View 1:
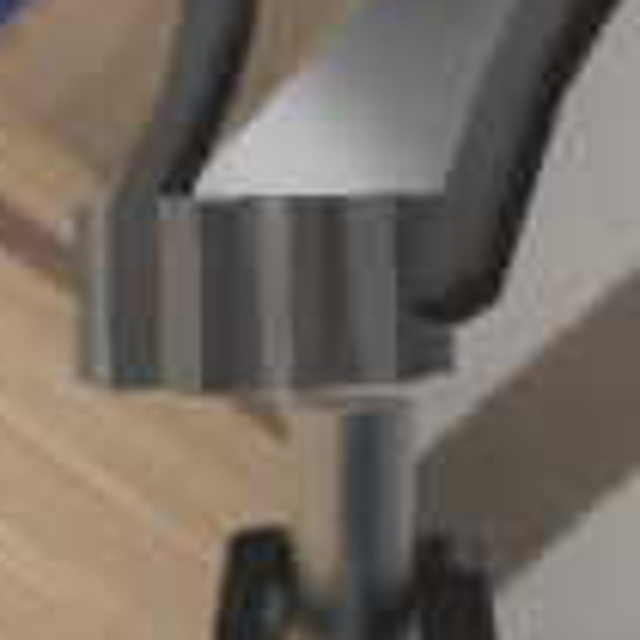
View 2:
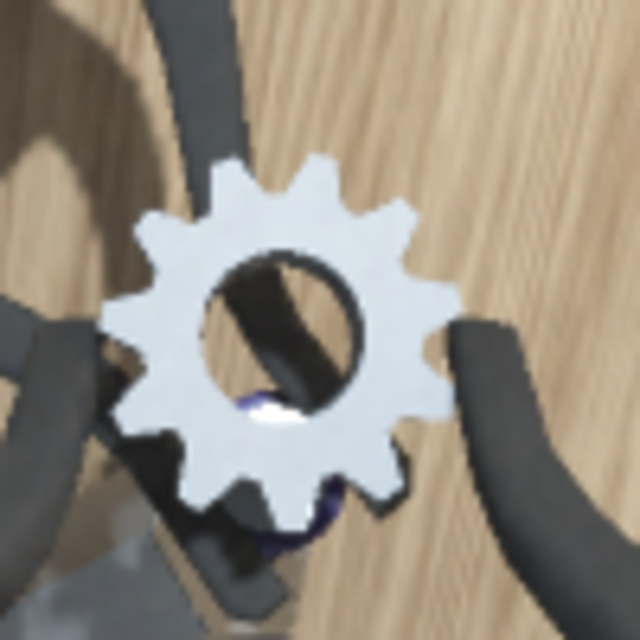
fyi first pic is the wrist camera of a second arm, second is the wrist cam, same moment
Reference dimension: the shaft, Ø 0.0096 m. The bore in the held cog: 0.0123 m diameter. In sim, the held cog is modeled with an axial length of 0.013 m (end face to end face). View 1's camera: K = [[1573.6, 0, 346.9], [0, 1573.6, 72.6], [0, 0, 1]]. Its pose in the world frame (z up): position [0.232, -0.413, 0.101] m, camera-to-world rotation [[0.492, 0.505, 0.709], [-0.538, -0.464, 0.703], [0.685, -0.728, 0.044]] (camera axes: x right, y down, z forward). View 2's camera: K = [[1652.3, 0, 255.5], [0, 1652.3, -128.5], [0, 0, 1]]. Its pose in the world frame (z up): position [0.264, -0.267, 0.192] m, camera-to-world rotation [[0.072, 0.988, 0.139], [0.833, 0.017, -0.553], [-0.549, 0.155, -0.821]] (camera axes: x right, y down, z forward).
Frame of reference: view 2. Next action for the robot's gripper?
Swing the held cog's rear end 3 degrees left, pivoting on its leading end. Shift the held cog 9.6 mm toward the bottom of the picture. Then guide it straight on.
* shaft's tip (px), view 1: (352, 402)
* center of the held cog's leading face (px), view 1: (266, 376)
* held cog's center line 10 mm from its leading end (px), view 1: (263, 236)
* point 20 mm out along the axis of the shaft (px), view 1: (349, 141)
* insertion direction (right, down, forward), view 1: [0.01, 1.00, -0.05]
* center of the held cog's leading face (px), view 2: (275, 343)
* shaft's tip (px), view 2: (271, 469)
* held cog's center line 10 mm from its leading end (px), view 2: (281, 336)
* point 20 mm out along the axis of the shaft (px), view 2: (270, 466)
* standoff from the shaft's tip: 3.2 mm
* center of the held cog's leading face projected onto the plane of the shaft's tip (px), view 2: (275, 346)
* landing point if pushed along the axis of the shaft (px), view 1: (266, 420)
